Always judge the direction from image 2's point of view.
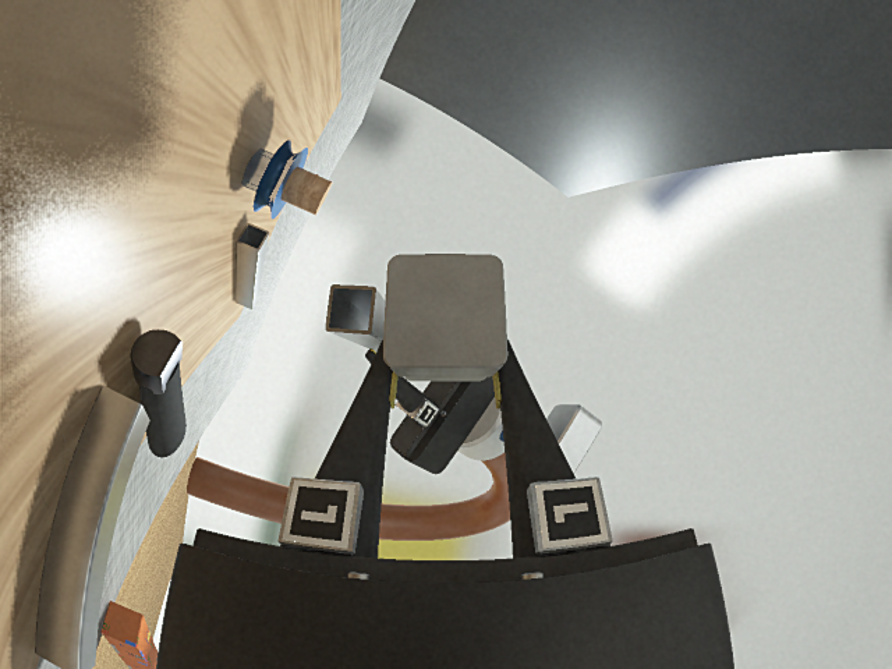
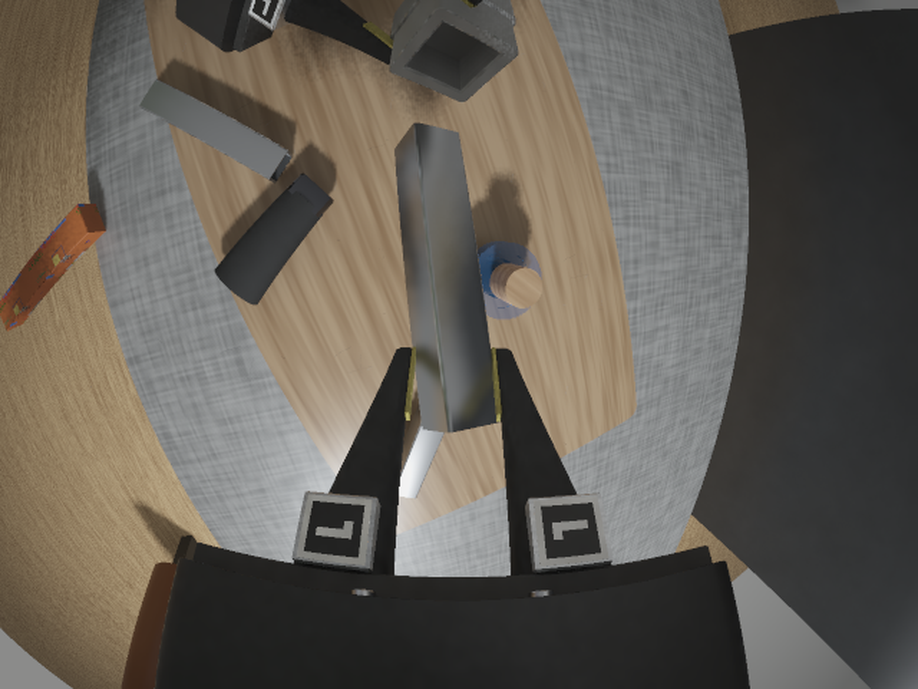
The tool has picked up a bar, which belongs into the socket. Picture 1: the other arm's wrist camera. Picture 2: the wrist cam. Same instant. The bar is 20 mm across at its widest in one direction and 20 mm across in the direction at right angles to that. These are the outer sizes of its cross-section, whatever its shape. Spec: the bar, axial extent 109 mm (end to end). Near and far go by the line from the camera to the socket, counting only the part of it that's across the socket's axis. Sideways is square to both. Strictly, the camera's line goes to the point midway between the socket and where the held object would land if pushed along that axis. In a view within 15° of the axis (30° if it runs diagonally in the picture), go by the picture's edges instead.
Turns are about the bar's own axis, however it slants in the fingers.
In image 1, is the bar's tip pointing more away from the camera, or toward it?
toward

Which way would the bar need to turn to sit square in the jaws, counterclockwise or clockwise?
counterclockwise

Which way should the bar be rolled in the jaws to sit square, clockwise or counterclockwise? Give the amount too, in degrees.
30.6° counterclockwise
